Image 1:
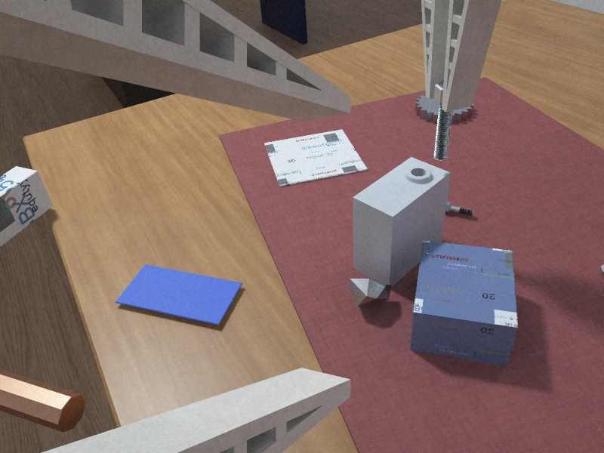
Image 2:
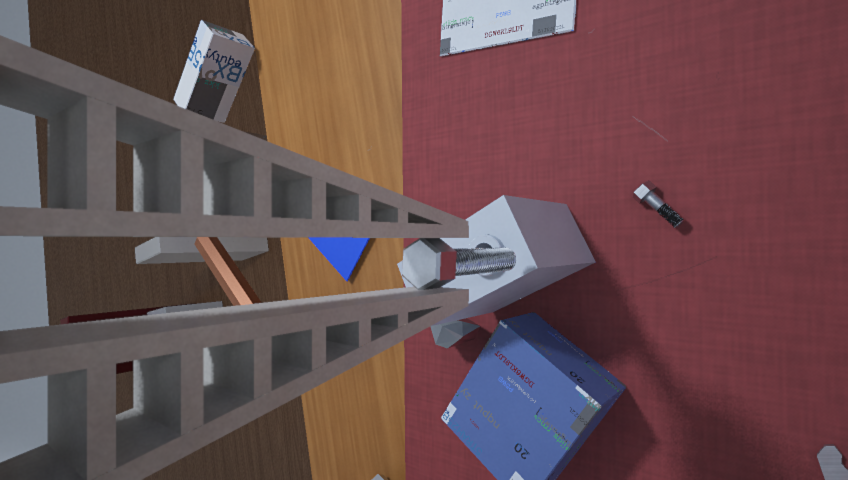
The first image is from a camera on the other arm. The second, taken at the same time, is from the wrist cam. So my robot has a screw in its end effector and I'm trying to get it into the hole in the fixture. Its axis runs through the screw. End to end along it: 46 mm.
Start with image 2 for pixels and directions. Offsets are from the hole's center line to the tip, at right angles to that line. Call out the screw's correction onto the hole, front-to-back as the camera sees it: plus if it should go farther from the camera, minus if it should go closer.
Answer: +13 mm
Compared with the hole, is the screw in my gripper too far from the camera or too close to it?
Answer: It's too close to the camera.
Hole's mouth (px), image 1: (418, 172)
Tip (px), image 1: (440, 157)
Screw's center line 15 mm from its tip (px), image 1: (442, 135)
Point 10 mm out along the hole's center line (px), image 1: (419, 157)
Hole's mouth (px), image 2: (483, 255)
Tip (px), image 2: (506, 259)
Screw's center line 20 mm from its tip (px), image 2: (473, 261)
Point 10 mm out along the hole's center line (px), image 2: (468, 256)
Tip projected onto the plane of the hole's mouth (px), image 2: (516, 258)
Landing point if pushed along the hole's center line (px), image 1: (439, 168)
